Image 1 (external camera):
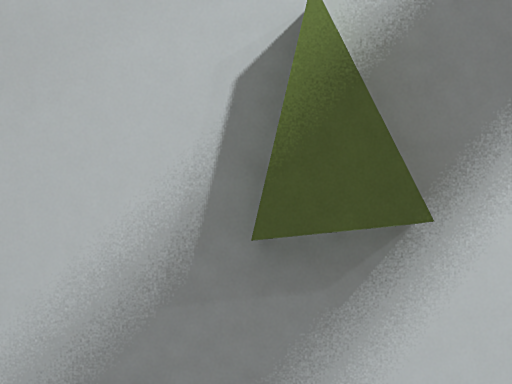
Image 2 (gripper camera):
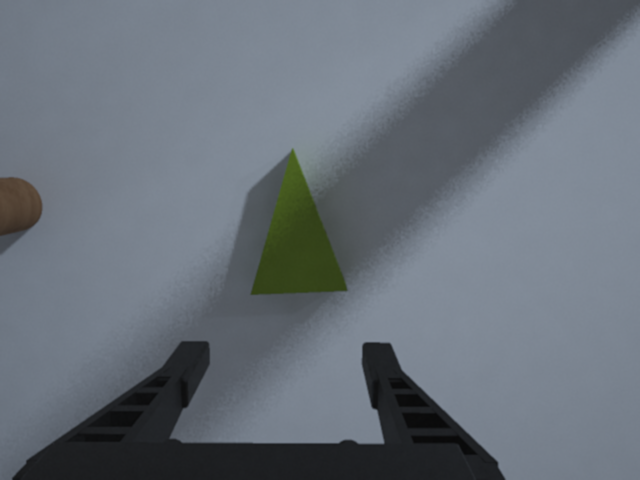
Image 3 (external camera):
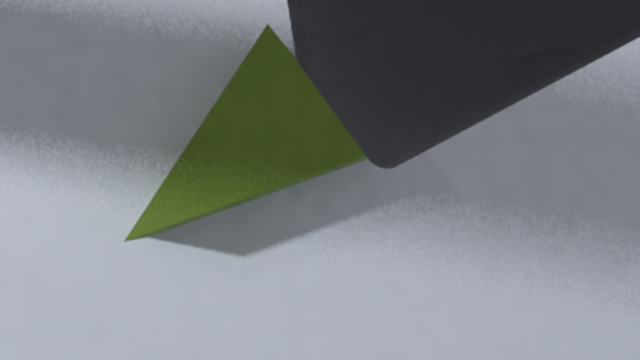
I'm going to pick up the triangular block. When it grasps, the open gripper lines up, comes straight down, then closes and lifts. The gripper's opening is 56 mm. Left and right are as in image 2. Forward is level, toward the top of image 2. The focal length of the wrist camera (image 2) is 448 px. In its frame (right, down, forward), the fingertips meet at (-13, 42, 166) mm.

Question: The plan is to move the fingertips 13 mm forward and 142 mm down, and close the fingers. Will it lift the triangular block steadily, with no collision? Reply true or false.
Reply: true

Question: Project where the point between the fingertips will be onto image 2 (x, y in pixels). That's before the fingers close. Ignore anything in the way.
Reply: (299, 246)

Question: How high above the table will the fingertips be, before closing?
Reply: 17 mm

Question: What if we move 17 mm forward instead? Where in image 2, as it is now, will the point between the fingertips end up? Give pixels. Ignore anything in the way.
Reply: (285, 310)

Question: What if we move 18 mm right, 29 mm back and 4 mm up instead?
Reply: (334, 431)
